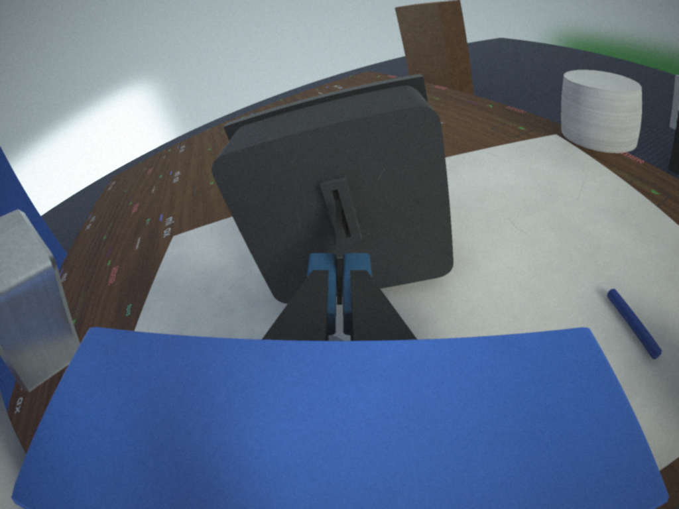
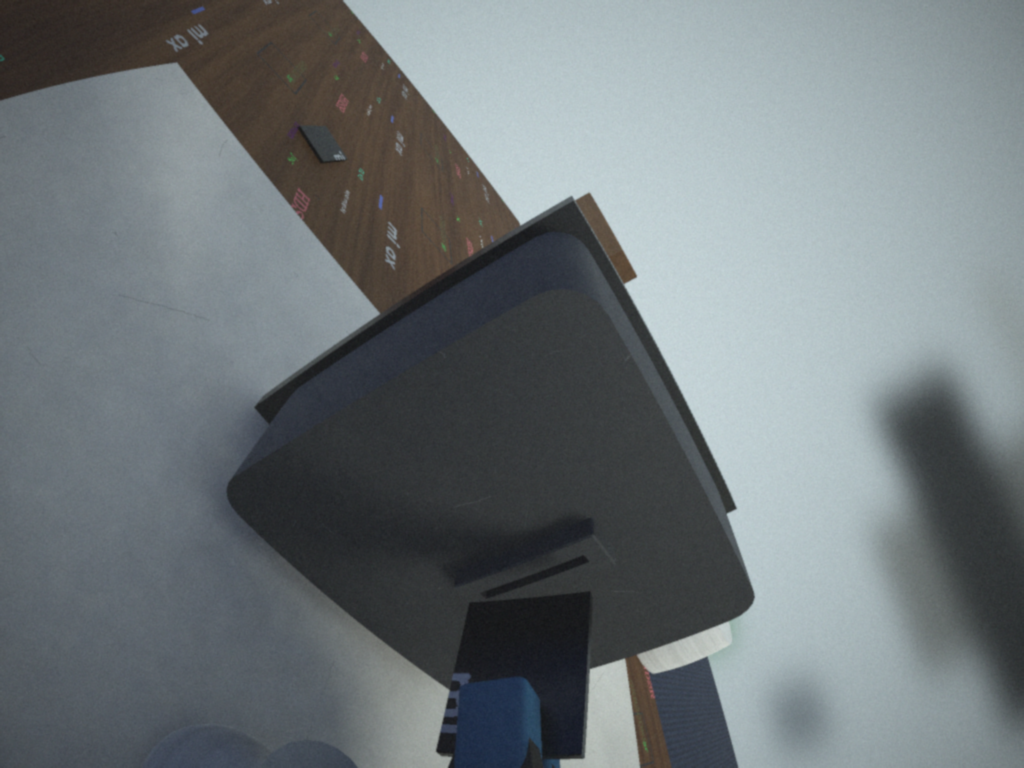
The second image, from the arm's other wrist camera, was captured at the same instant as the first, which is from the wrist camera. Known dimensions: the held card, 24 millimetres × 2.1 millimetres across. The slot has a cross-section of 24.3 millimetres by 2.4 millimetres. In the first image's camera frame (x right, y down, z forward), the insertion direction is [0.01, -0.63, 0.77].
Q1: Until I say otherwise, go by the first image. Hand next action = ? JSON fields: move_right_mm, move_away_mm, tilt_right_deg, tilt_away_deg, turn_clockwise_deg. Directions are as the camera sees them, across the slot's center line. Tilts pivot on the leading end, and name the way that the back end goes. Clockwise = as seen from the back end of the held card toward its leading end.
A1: {"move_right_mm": 1.3, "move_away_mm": 0.0, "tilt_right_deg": -1, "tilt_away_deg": -5, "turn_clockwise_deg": -14}
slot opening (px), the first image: [341, 214]
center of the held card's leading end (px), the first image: [338, 223]
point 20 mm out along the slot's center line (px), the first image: [341, 243]
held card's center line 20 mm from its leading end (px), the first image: [339, 258]
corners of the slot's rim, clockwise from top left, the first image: [331, 190], [337, 189], [351, 236], [345, 237]
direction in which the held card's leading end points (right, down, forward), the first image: [-0.01, -0.70, 0.72]
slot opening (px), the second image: [532, 578]
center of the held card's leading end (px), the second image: [529, 600]
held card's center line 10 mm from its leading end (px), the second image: [523, 644]
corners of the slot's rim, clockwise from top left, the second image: [479, 592], [583, 554], [589, 561], [485, 599]
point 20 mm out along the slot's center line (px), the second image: [529, 663]
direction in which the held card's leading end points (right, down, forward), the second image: [0.13, -0.52, 0.84]
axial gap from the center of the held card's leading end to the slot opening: 6.5 mm
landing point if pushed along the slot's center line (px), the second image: [530, 574]
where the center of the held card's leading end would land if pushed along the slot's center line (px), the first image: [338, 214]
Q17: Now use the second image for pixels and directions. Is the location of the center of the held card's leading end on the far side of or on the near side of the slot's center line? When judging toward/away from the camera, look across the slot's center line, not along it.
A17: near side
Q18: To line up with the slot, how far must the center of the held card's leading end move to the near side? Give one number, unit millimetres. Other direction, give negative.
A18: -1.2
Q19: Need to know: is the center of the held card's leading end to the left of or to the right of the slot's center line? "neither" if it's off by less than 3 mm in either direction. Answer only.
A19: neither
